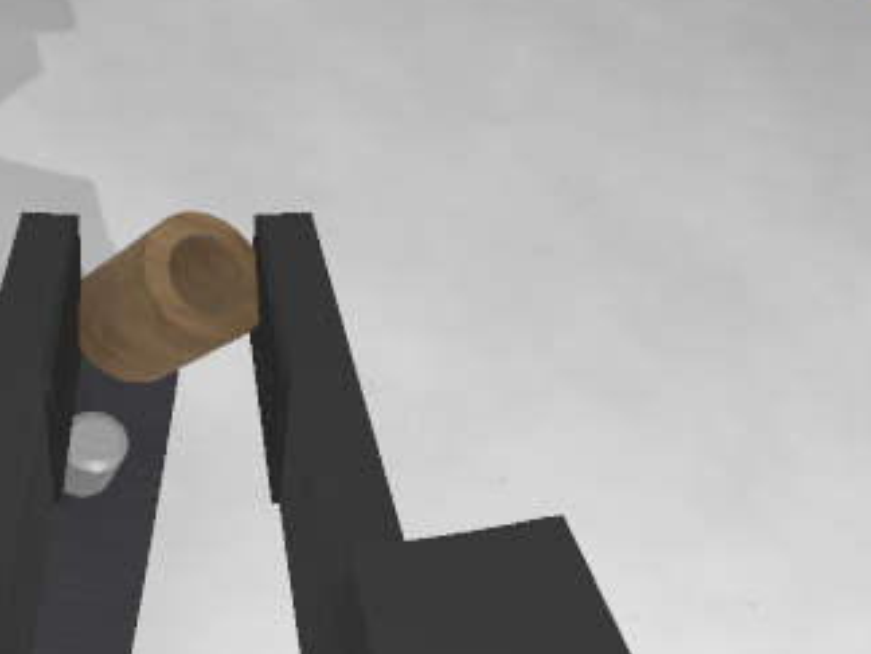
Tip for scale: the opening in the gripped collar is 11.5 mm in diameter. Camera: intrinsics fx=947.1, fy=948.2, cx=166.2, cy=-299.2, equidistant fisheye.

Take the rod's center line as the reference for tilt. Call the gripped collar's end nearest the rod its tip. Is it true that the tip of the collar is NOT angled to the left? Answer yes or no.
no
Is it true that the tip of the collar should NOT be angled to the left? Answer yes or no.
yes
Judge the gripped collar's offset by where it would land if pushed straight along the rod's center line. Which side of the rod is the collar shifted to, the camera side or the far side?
The far side, 10.6 mm.
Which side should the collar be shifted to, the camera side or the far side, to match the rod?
The camera side, 10.6 mm.
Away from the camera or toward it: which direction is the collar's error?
Away from the camera.
